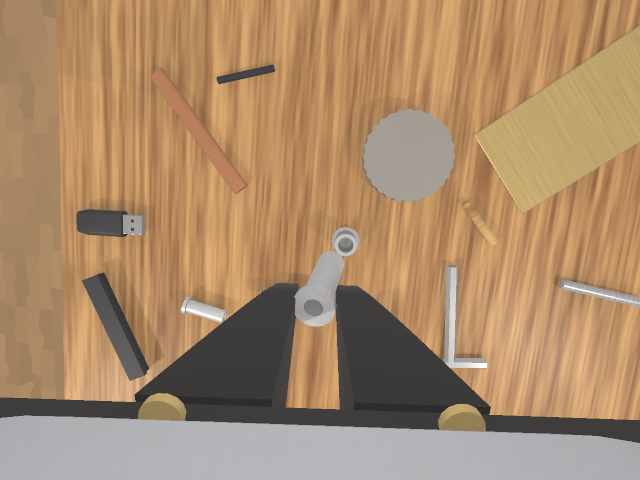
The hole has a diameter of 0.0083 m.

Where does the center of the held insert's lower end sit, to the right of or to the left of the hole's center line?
left
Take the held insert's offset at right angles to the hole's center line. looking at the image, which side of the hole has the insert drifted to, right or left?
left
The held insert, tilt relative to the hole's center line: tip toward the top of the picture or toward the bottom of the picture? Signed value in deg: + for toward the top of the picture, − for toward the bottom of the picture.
14
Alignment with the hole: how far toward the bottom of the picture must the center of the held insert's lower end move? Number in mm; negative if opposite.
8.2
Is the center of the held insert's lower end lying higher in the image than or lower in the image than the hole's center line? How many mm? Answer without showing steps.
8.2 mm higher
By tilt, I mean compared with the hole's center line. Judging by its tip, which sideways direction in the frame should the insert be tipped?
Left
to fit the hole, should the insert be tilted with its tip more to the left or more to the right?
left
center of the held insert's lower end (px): (331, 262)
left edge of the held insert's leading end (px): (318, 261)
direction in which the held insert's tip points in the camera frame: [0.20, -0.37, 0.91]
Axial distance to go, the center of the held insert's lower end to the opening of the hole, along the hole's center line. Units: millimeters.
Unclear when looking along the axis: about 82 to 103 mm. A side view would settle it.
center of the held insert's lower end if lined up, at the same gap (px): (348, 288)
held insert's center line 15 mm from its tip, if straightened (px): (329, 273)
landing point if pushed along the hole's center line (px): (336, 230)
